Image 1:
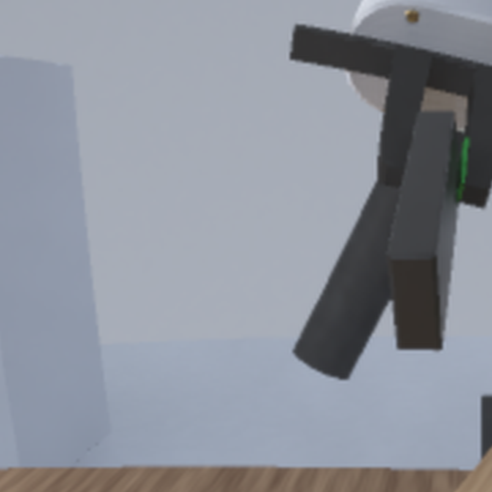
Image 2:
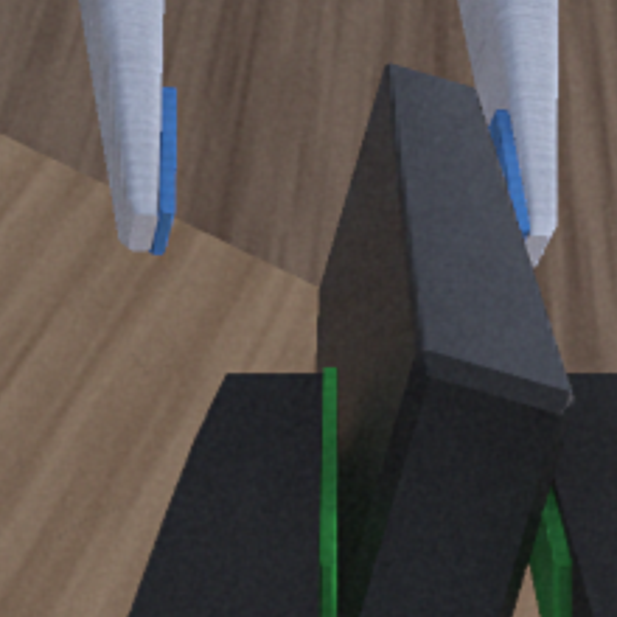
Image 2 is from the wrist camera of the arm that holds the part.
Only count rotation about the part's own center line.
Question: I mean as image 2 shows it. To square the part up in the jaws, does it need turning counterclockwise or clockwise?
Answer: Counterclockwise

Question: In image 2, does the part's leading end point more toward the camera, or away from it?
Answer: Away

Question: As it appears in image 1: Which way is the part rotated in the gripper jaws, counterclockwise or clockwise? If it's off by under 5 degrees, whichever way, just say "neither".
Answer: Counterclockwise

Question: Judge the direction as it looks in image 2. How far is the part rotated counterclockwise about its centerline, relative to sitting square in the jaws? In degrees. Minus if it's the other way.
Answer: -16.3

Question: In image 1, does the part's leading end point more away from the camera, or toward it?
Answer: Toward
